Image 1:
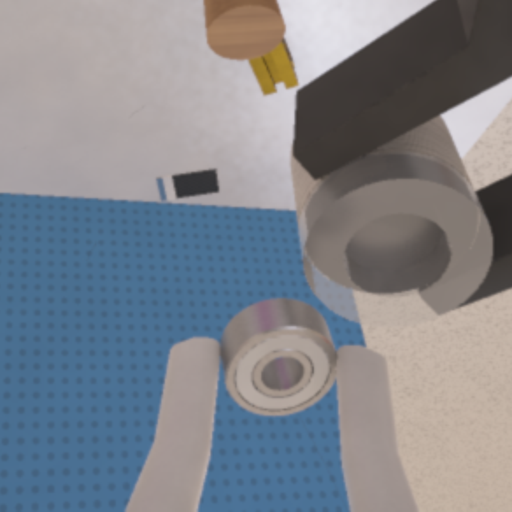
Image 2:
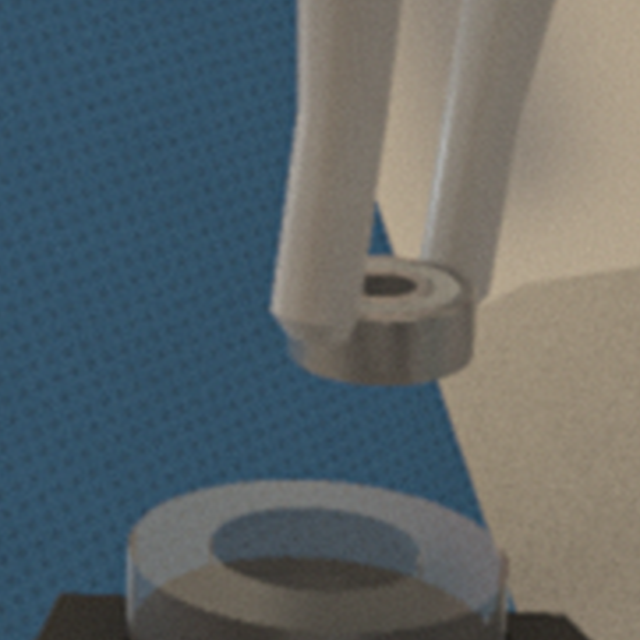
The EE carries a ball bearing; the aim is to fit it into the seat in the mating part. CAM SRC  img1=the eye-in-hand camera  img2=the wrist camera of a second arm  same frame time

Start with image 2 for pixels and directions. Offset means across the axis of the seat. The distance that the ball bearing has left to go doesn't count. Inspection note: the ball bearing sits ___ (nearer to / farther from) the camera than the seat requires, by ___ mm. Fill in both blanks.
Farther from, 20 mm
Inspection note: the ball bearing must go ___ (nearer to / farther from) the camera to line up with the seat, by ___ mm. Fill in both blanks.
Nearer to, 20 mm
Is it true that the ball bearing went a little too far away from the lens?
Yes
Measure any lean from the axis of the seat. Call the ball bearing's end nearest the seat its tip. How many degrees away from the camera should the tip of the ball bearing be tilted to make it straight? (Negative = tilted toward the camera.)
-8°
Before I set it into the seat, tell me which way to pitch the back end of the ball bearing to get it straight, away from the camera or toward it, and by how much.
Away from the camera by 8°
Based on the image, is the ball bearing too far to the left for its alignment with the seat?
No
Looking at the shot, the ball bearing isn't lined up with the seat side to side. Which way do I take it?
Left
